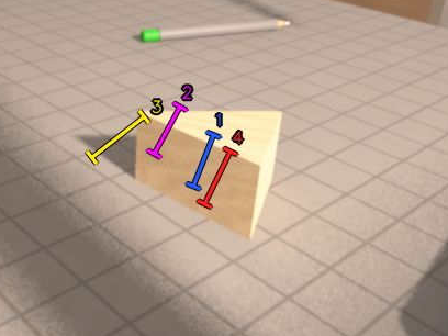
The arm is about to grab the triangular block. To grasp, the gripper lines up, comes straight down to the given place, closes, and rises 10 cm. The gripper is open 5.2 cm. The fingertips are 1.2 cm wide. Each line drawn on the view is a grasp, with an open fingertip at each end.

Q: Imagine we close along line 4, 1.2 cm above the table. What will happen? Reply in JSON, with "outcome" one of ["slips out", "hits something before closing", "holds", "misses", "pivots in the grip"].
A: {"outcome": "holds"}
